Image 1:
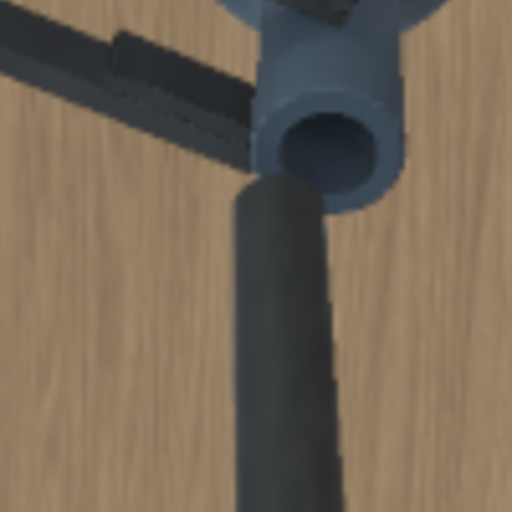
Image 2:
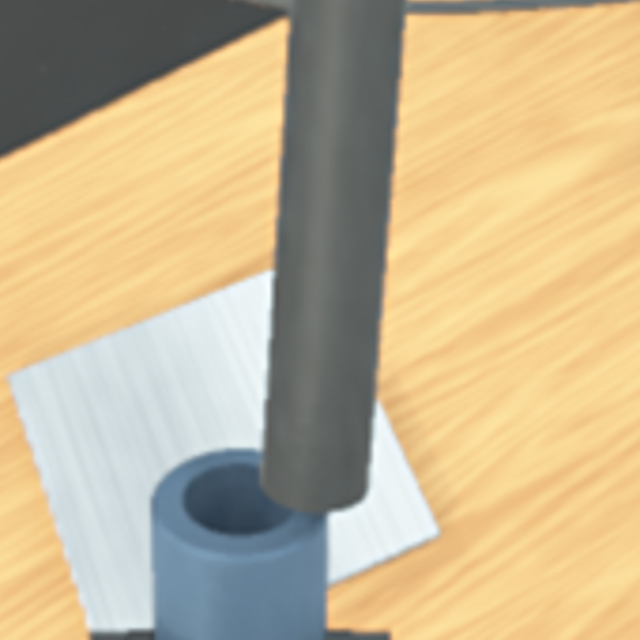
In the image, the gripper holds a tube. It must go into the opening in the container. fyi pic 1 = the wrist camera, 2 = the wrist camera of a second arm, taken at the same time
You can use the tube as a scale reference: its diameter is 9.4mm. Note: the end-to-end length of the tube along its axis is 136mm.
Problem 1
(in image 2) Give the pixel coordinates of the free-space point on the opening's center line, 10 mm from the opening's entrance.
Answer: (240, 397)

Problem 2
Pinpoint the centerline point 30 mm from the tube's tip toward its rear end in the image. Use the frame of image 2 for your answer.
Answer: (338, 143)

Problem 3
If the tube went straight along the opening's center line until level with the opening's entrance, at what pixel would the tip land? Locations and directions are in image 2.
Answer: (314, 516)

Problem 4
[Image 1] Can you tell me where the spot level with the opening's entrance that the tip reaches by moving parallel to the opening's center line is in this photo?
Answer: (279, 191)

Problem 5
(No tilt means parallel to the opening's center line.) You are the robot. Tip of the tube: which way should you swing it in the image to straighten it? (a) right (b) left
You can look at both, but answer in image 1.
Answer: a

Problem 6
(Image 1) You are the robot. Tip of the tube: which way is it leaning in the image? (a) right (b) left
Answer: b

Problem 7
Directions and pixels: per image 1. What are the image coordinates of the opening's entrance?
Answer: (328, 154)

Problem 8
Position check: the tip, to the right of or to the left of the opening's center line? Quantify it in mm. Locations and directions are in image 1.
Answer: left, 4.8 mm

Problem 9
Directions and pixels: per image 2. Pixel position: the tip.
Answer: (314, 482)

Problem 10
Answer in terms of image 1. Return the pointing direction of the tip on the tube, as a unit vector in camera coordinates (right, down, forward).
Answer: [-0.04, -0.63, 0.77]

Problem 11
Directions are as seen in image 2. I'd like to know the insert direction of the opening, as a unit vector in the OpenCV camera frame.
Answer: [0.00, 0.96, 0.28]

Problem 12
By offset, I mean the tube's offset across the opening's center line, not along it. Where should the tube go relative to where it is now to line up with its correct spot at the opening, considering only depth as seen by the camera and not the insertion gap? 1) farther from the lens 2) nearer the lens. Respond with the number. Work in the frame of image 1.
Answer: 2

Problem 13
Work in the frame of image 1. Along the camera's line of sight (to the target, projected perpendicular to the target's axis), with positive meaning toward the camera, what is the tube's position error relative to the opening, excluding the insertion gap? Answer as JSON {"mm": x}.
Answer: {"mm": -4.7}

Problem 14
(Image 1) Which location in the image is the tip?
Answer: (278, 210)

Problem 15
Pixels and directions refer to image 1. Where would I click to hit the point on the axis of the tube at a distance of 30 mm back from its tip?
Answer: (287, 430)

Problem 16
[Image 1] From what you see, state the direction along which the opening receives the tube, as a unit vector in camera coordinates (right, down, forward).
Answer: [0.01, -0.56, 0.83]

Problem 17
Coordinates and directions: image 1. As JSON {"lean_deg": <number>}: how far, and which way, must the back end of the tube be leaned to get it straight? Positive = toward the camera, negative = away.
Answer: {"lean_deg": 5}

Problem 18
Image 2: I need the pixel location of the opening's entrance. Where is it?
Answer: (240, 498)

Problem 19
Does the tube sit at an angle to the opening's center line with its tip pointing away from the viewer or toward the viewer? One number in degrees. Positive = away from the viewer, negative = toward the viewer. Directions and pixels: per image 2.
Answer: -5

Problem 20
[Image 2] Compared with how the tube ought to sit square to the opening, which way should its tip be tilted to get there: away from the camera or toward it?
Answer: Away from the camera
